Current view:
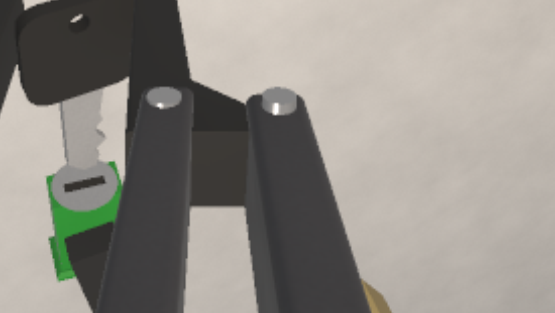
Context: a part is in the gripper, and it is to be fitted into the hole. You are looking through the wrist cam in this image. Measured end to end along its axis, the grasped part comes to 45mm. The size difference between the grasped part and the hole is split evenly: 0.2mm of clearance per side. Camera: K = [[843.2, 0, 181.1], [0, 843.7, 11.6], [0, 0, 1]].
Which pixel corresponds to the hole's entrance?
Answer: (84, 184)

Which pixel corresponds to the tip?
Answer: (88, 163)

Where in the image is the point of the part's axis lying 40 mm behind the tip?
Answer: (76, 21)

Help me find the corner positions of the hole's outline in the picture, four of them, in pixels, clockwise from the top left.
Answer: (63, 184), (103, 175), (105, 183), (65, 193)

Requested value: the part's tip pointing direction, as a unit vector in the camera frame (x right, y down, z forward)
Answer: [-0.02, 0.75, 0.66]

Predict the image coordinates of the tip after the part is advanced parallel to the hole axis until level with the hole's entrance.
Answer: (92, 205)

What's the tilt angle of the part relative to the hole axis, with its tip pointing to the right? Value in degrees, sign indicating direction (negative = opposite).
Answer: -1

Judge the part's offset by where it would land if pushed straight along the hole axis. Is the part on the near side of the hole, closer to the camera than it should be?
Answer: Yes

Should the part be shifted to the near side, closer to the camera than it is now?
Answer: No

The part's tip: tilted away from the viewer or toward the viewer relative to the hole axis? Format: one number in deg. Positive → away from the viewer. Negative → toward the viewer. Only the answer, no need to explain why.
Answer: 1

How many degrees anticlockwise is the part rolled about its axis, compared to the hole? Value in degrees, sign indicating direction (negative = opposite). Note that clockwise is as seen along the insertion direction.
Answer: 9

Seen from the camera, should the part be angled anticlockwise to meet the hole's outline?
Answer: No

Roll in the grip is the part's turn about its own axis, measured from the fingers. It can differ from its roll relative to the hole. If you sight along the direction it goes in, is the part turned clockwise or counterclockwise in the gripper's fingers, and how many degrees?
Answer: Counterclockwise, 25 degrees

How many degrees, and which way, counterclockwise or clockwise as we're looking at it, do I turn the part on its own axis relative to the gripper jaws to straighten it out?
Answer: 25 degrees clockwise
